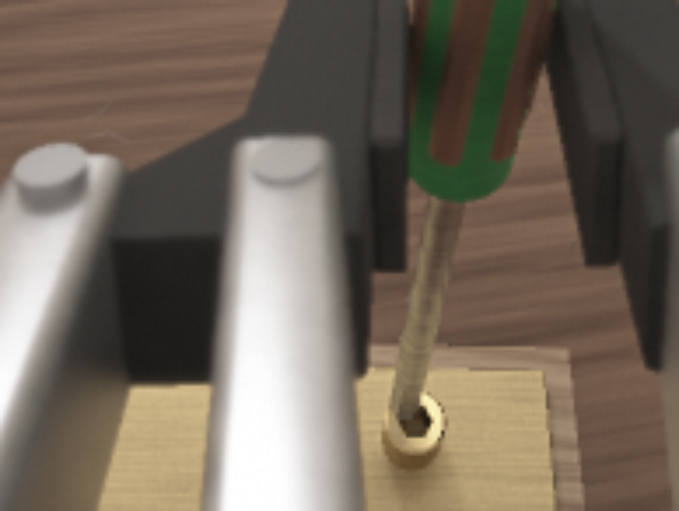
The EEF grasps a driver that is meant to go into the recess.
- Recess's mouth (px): (415,420)
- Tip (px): (404,406)
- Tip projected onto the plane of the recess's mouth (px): (404,406)
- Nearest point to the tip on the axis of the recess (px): (415,420)
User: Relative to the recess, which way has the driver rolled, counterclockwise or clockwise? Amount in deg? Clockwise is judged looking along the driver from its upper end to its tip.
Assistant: 0 degrees
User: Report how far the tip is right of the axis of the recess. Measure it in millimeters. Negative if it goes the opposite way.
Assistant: -2
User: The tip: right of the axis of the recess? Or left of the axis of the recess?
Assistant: Left
